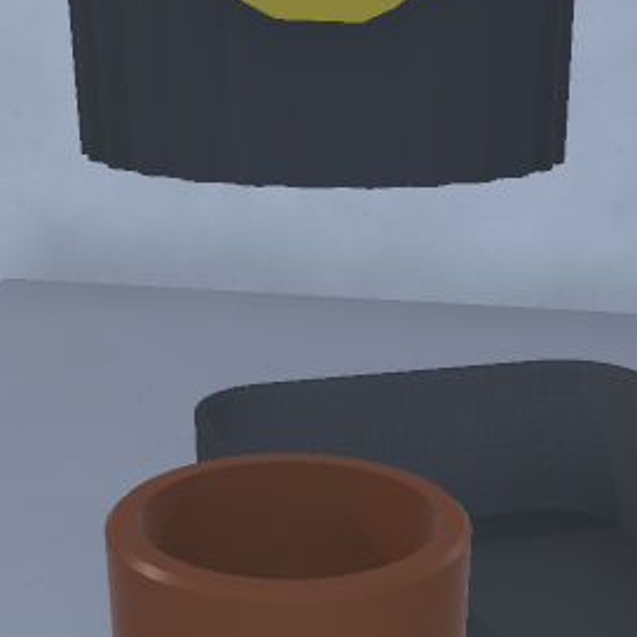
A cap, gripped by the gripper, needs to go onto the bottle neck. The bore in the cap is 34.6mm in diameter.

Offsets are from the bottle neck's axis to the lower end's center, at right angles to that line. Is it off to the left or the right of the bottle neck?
right
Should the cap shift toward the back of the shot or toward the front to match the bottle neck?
Toward the front
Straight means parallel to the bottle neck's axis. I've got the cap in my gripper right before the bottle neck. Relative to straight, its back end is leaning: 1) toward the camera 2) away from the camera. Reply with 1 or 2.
2
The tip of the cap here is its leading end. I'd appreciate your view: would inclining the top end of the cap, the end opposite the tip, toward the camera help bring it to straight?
Yes
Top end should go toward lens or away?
toward
